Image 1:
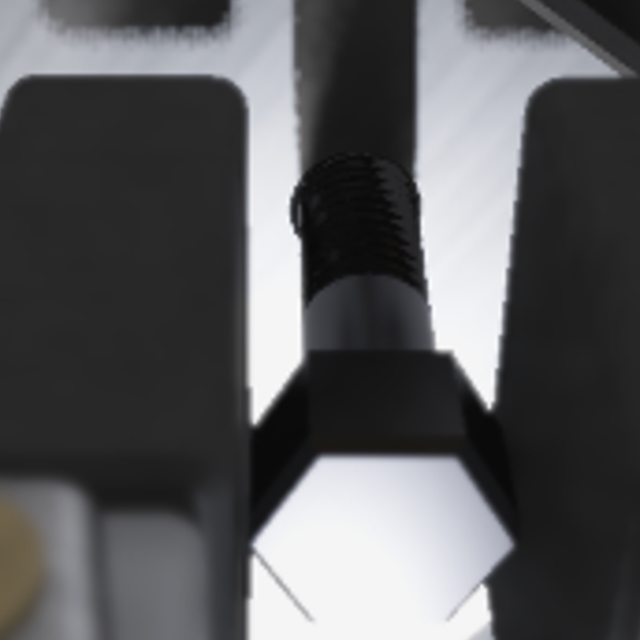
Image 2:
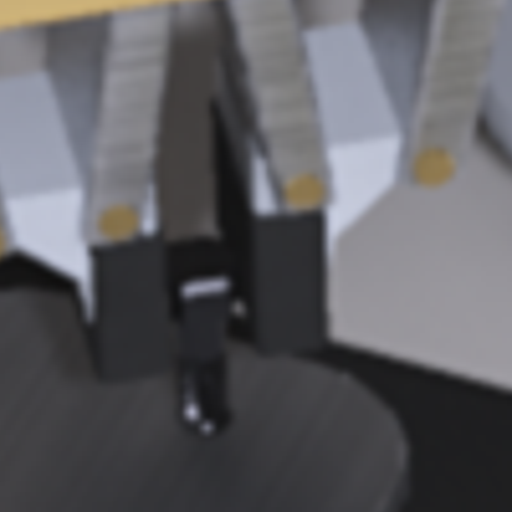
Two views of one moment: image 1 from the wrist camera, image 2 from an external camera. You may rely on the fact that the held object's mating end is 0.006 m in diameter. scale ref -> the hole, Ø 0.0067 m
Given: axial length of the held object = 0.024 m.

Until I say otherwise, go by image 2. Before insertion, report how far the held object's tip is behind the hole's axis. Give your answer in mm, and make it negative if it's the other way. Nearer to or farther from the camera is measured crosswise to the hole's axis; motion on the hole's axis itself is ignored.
+0.6

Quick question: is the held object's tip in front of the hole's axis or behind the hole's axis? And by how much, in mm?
behind, 0.6 mm
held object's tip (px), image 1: [357, 201]
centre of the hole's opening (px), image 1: [355, 210]
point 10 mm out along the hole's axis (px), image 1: [364, 327]
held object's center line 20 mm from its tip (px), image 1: [377, 469]
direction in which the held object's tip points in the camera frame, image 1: [0.00, -0.57, 0.82]
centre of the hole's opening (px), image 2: [204, 416]
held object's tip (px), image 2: [204, 412]
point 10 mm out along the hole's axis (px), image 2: [201, 354]
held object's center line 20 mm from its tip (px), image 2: [197, 286]
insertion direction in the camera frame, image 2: [-0.01, 0.72, 0.70]
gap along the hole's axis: 0.1 mm
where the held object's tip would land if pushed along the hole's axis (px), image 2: [204, 412]
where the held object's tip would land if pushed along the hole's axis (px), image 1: [357, 200]
